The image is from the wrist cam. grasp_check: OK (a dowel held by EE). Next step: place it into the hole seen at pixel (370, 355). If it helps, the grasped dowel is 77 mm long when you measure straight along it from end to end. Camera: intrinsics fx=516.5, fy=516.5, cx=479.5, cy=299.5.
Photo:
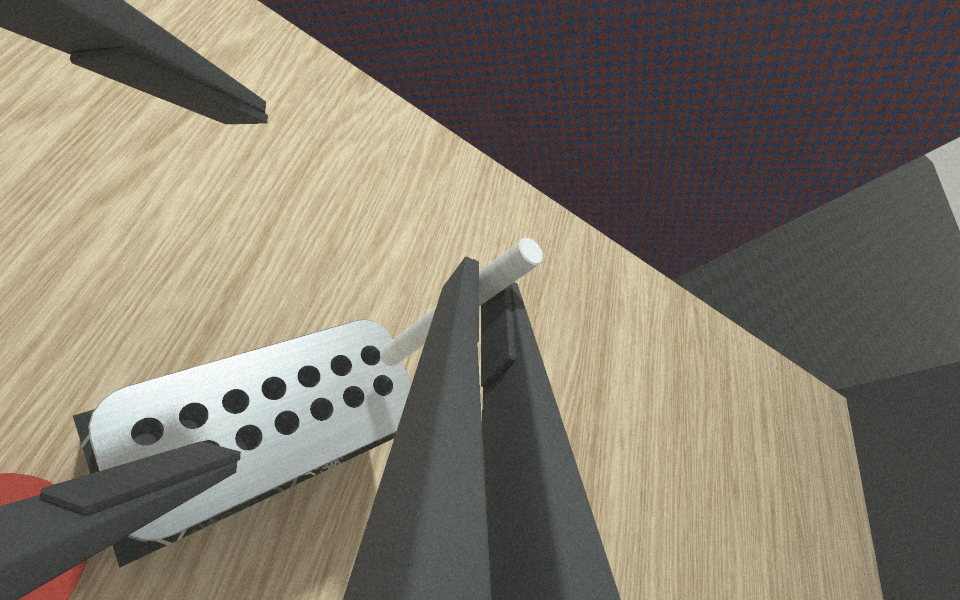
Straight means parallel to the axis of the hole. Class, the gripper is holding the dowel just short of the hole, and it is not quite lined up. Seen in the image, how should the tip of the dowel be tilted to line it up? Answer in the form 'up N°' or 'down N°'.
up 3.4°
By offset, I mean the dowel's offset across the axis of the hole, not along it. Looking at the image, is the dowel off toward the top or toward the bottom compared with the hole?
It's off toward the bottom of the image.
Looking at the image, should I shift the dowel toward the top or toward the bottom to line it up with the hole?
Shift it toward the top of the image.
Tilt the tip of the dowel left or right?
Right
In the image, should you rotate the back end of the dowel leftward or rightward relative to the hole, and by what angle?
Leftward, 3.5°
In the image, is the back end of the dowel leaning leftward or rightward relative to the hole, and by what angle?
Rightward, 3.5°
